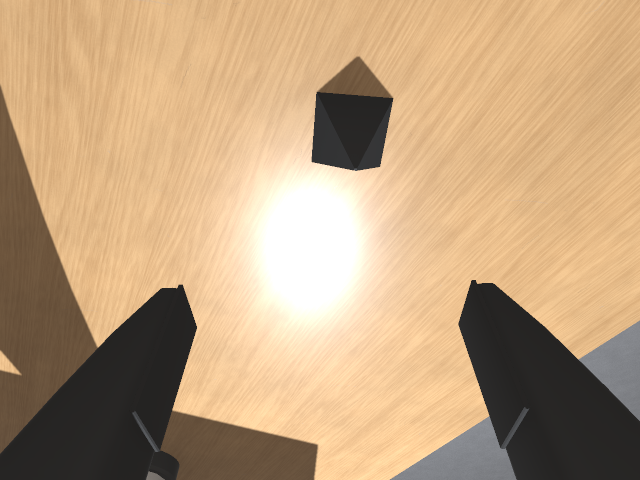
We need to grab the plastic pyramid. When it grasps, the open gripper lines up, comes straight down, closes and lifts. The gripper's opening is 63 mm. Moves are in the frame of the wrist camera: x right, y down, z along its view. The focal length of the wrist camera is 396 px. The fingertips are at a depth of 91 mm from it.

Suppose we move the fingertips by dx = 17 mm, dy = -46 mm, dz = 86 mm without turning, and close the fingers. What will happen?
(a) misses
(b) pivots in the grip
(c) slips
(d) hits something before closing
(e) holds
a

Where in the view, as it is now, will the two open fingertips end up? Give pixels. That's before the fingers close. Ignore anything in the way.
(290, 171) and (431, 169)

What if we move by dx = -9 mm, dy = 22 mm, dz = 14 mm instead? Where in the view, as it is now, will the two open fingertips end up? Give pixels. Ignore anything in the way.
(173, 379) and (410, 376)

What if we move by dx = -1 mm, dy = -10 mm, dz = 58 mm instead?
(237, 254) and (404, 251)

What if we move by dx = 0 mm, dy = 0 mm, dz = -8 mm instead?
(178, 312) and (477, 308)

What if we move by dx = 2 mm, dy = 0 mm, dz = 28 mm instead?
(228, 291) and (438, 288)
